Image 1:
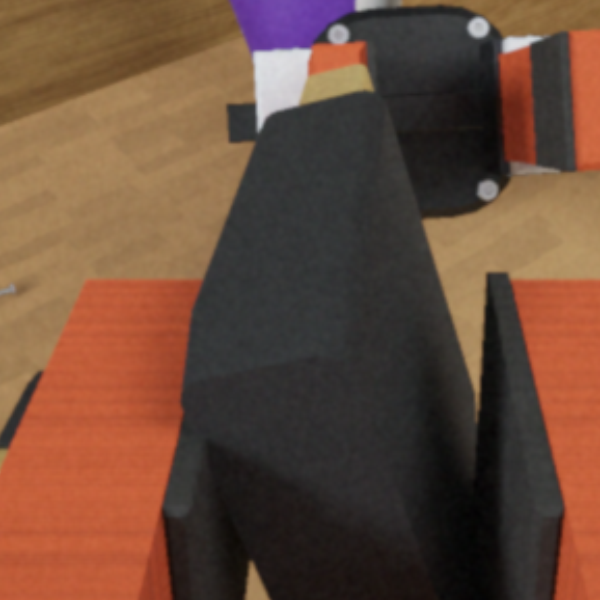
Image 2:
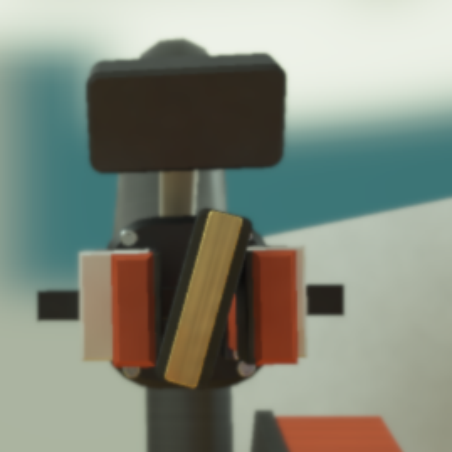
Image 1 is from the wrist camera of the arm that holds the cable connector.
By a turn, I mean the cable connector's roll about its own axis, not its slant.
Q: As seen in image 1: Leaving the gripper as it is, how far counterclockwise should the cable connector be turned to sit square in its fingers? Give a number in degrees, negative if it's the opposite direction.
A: -16.4
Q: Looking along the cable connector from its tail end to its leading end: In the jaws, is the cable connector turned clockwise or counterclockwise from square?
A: Counterclockwise
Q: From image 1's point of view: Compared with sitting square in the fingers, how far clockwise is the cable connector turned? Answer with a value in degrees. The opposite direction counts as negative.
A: -16.4
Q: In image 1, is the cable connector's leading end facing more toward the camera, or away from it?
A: Away
